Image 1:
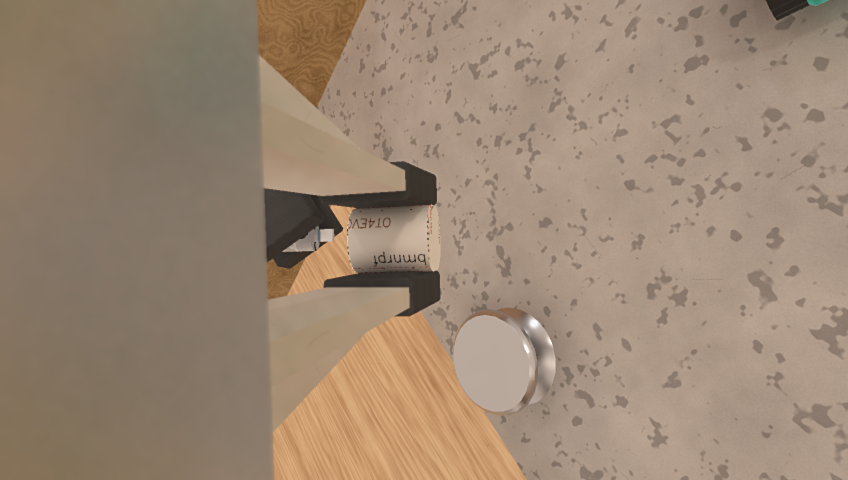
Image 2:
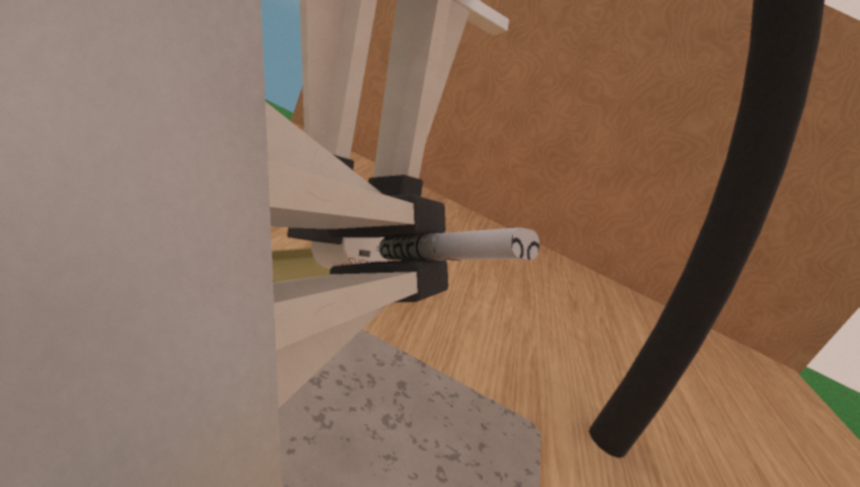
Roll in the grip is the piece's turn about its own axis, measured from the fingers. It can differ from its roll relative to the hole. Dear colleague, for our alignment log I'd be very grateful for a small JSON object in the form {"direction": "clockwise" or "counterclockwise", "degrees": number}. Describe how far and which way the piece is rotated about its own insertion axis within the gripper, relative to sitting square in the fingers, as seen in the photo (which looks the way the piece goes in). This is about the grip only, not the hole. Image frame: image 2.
{"direction": "clockwise", "degrees": 8.7}

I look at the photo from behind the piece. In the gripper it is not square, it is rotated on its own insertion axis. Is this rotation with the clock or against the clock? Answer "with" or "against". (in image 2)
with

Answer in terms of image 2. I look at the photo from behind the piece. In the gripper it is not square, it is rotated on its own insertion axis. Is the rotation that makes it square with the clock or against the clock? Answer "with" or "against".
against

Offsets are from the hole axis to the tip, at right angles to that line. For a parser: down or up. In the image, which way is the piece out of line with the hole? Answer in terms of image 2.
up

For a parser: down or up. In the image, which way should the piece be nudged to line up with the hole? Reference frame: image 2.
down
